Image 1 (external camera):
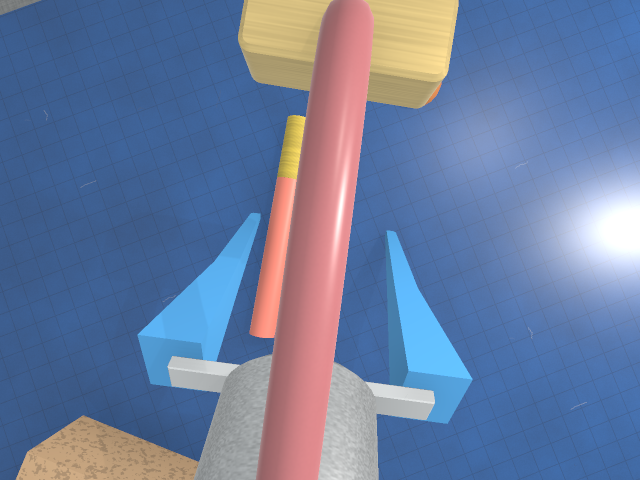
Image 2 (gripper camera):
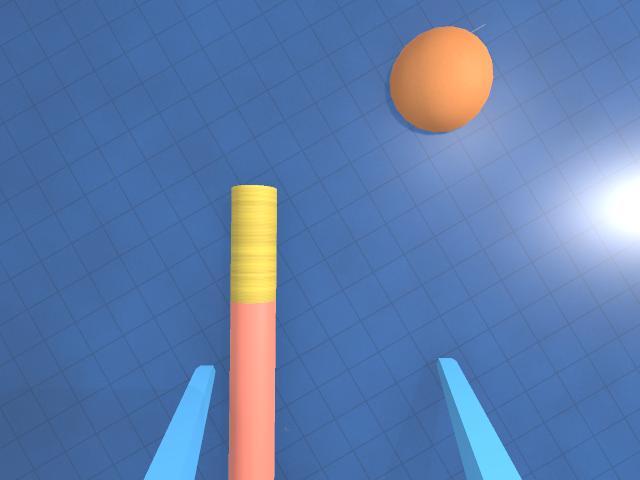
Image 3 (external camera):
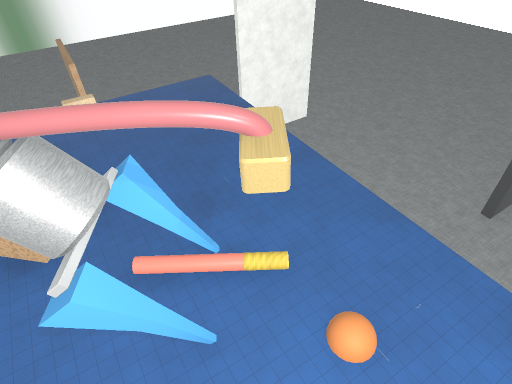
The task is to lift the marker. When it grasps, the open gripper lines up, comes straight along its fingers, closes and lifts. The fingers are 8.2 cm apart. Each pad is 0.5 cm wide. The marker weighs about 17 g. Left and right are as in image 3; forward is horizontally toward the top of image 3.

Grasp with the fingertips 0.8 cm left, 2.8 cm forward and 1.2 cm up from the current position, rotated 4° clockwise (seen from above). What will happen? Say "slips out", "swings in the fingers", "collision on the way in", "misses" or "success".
slips out
